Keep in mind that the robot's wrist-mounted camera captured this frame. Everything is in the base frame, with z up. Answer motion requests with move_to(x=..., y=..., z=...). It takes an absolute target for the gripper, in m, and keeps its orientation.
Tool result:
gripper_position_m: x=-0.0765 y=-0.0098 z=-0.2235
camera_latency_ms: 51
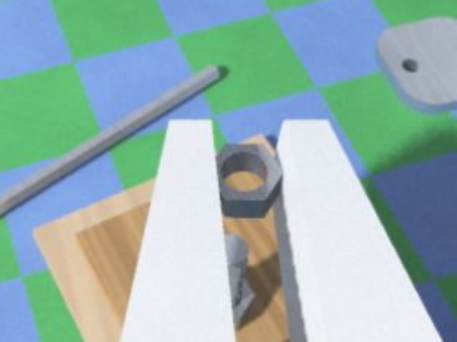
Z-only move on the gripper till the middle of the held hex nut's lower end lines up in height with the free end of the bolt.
move_to(x=-0.0765, y=-0.0098, z=-0.2427)

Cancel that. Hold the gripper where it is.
move_to(x=-0.0765, y=-0.0098, z=-0.2235)
